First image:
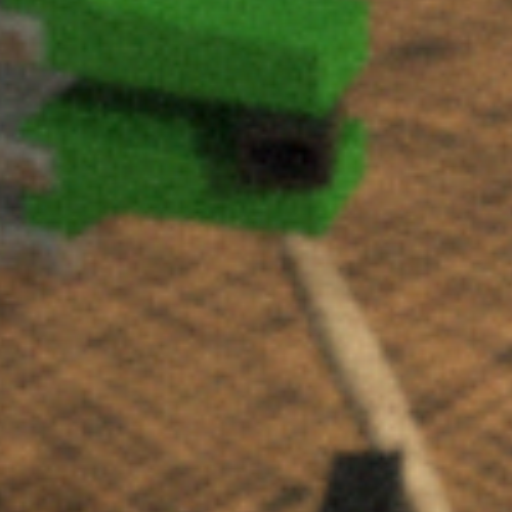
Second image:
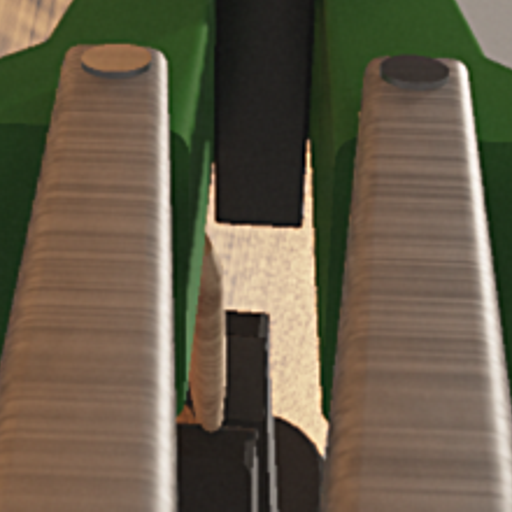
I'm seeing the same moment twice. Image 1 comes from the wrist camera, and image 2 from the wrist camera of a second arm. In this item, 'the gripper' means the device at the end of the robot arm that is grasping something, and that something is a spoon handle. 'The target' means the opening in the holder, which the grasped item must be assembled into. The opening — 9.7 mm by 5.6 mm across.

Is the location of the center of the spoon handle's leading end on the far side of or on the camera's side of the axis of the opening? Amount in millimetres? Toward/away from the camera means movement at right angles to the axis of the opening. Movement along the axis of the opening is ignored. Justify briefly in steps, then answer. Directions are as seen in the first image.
The first image: leading end at [298, 245], opening at [284, 160]
The second image: leading end at [196, 237], opening at [262, 184]
Let g be the gap along the axis, d the offset away from the first image's camera, and s the offset to the right in the first image
s ≈ 4.3 mm
In the first image it looks 10.4 mm out along the axis: 0.44 g + 0.9 d - 0.02 s = 10.4
In the second image it looks 6.0 mm out along the axis: 0.73 g + 0.13 d - 0.67 s = 6.0
Solving: g = 11.1 mm, d = 6.2 mm
Answer: 6.2 mm to the far side
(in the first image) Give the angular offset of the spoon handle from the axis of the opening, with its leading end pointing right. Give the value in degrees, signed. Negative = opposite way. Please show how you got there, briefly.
Leading end at [298, 245]
50 mm back along its center line: [403, 462]
If it were straight, that would be at [251, 468]
The difference has a component of 147.0 px right
At about 9.34 px/mm, that's 147.0 / 9.34 = 15.7 mm
Its rear end leans asin(15.7 / 50) = 18° that way, so its leading end points left
Answer: -18
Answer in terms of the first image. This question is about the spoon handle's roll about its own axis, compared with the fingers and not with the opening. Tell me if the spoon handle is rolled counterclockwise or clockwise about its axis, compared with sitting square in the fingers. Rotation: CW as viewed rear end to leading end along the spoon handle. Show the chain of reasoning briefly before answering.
Across its leading end, its midline runs from [294, 252] to [302, 237]
Square in the fingers, that would run from [298, 252] to [297, 237]
So it's rolled about 32° clockwise
Answer: clockwise
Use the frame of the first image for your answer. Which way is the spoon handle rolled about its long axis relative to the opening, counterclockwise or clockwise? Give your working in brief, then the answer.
Across its leading end, its midline runs from [294, 252] to [302, 237]
Matched to the opening, that would run from [298, 252] to [298, 237]
So it's rolled about 30° clockwise
Answer: clockwise
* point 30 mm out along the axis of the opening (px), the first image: [257, 267]
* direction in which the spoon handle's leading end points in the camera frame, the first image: [-0.32, -0.53, 0.79]
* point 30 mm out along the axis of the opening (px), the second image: [256, 377]
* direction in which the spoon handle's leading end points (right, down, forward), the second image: [0.02, -0.63, -0.78]
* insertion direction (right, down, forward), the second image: [0.02, -0.85, -0.53]
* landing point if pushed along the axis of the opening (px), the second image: [196, 162]
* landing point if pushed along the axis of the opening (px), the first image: [306, 207]
